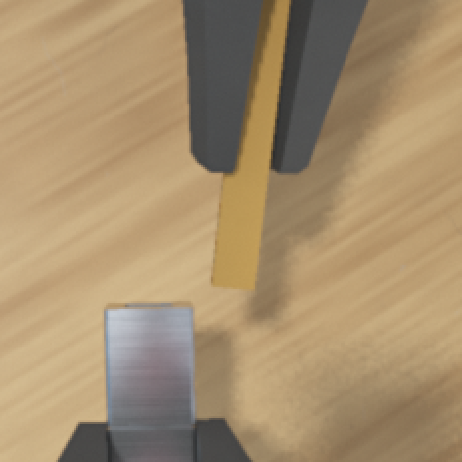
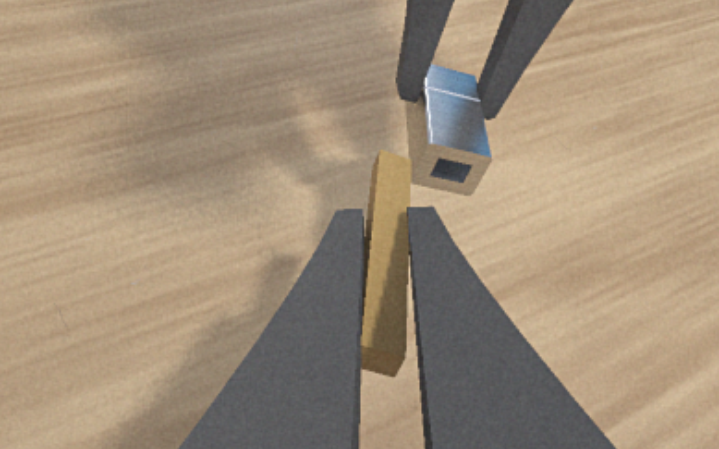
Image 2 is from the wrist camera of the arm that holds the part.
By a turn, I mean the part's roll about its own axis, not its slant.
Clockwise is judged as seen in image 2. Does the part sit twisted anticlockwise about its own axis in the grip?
no

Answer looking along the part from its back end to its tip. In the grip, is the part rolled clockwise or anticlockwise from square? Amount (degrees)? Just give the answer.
clockwise, 21°

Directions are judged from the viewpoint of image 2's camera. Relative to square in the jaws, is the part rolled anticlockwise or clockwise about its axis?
clockwise
